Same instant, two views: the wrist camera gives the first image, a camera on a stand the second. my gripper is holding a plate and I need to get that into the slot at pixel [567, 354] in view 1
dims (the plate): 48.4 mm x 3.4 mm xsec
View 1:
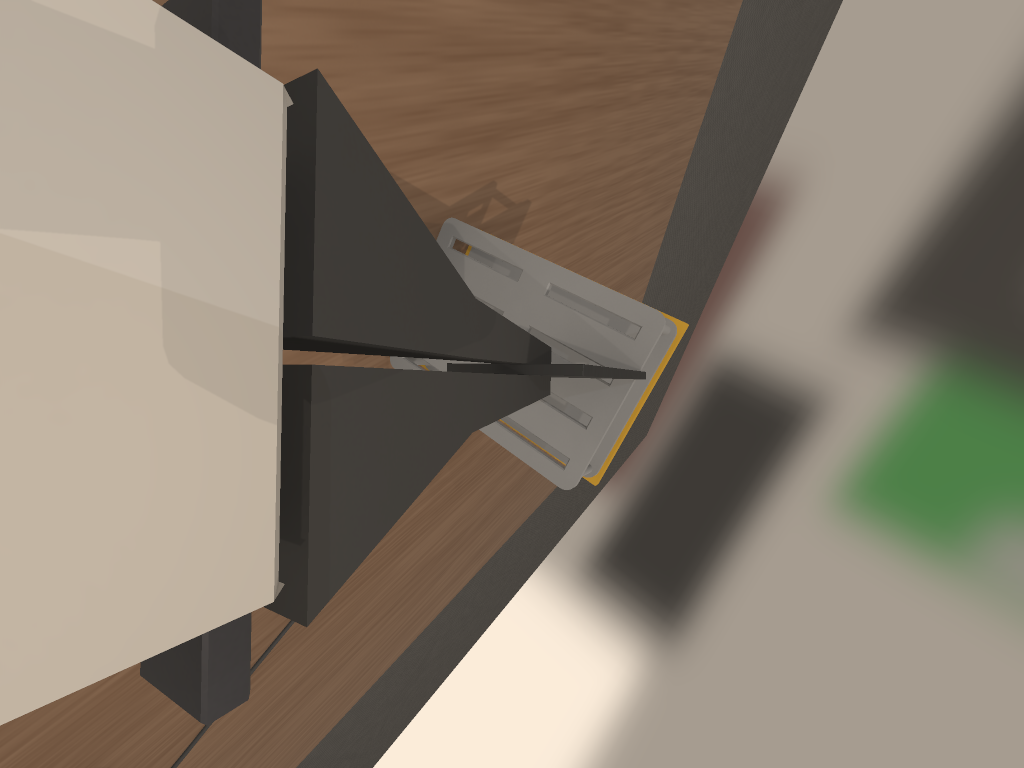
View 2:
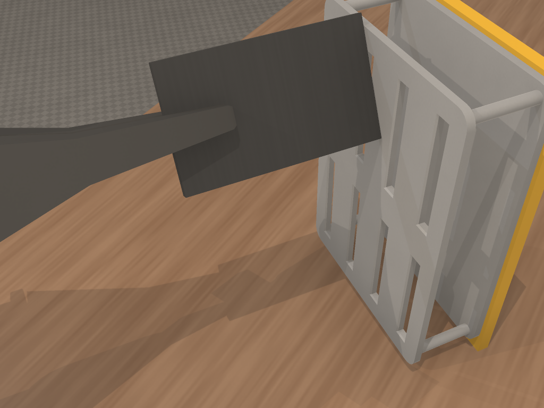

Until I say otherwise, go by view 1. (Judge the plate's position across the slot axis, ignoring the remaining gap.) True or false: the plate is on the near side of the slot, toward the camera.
True
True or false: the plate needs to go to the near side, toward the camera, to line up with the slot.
False
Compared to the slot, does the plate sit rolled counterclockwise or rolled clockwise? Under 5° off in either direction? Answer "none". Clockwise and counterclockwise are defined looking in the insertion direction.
Counterclockwise
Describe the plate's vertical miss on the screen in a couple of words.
Too far down
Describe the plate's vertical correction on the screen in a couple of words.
Move it up
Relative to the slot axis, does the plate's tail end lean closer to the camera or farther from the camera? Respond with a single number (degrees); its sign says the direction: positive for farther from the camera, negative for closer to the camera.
0
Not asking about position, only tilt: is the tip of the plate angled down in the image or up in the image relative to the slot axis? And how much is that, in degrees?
0°
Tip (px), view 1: (593, 374)
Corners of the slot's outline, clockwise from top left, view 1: (529, 326), (615, 373), (609, 384), (524, 336)
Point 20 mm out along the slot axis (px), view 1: (550, 351)
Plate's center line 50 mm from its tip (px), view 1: (550, 371)
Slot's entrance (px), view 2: (363, 109)
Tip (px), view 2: (369, 77)
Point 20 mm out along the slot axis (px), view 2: (319, 122)
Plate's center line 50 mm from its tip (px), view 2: (249, 109)
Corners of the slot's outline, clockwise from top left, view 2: (365, 50), (372, 57), (362, 162), (355, 154)
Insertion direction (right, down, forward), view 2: [0.91, -0.29, 0.29]
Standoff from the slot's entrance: 0.2 mm
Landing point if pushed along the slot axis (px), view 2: (370, 76)
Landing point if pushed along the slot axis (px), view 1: (593, 374)
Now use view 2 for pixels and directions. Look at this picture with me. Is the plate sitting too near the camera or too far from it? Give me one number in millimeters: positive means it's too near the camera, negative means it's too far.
+12.1 mm
